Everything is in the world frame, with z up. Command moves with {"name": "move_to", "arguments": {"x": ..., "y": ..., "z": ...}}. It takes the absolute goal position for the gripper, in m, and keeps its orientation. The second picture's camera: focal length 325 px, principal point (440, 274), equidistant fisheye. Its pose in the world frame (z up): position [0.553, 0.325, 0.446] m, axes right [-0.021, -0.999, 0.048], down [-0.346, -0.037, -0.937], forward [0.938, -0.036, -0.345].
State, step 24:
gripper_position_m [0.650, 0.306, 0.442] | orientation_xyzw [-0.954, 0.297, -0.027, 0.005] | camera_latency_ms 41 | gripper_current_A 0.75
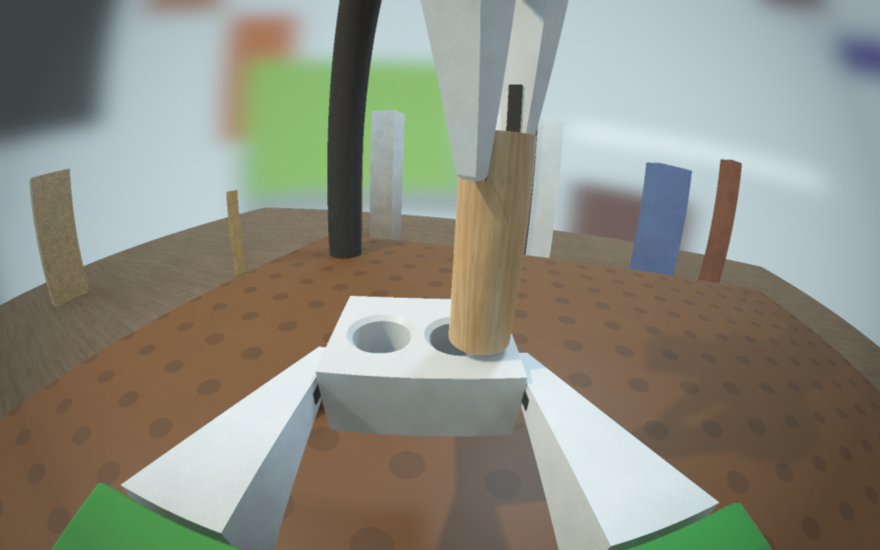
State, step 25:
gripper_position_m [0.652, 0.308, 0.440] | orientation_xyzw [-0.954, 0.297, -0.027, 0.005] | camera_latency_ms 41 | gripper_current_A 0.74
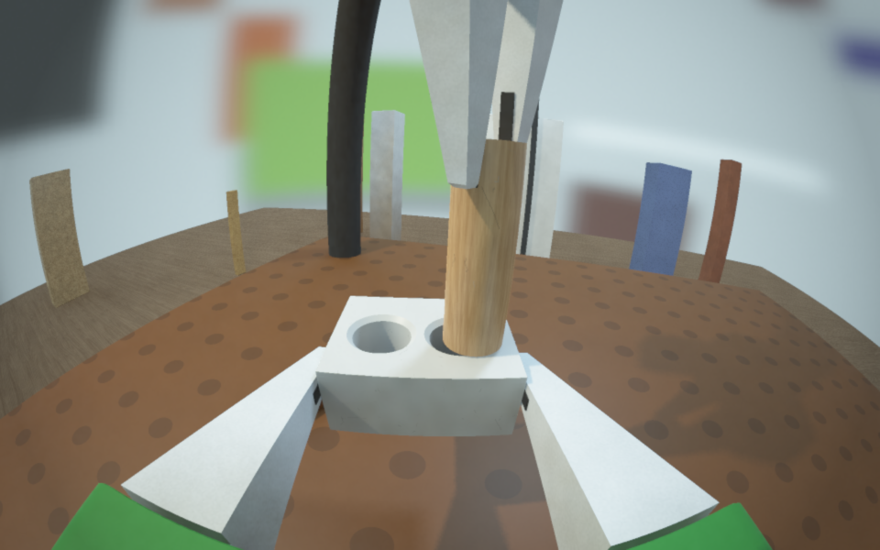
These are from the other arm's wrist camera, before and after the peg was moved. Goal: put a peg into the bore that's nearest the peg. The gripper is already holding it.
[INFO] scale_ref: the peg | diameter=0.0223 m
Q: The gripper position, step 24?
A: [0.650, 0.306, 0.442]
